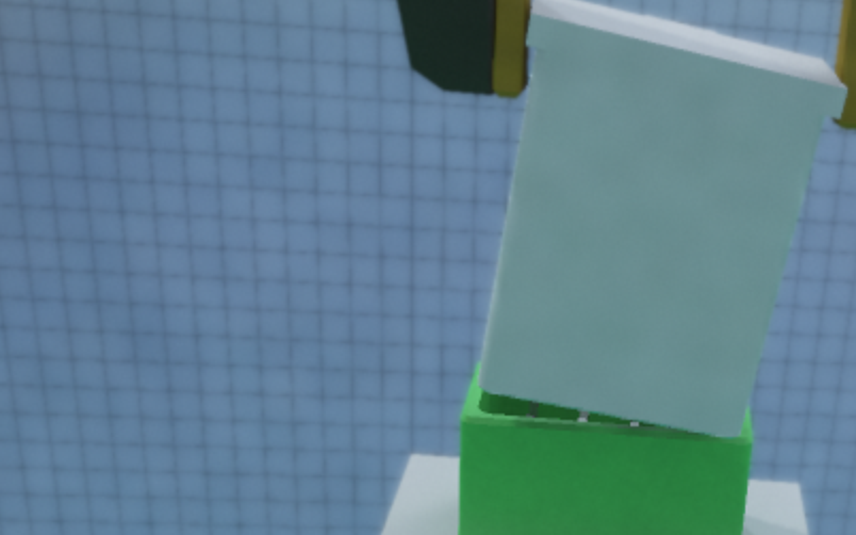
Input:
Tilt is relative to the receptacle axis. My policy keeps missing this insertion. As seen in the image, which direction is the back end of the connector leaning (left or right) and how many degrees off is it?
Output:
Right, 8 degrees
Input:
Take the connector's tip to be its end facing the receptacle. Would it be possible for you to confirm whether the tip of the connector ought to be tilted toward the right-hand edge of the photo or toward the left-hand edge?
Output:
It ought to be tilted toward the right-hand edge.
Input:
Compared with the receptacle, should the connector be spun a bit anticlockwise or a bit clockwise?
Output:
clockwise
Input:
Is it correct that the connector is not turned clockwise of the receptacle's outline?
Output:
Yes
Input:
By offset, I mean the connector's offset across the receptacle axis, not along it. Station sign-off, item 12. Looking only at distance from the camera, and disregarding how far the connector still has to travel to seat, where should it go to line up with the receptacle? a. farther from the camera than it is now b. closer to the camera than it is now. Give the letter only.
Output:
a
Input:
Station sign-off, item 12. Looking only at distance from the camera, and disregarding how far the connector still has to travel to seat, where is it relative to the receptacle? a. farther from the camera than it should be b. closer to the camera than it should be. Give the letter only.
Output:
b
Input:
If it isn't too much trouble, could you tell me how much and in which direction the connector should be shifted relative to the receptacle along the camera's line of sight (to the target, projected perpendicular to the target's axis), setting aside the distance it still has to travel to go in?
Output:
6 mm away from the camera
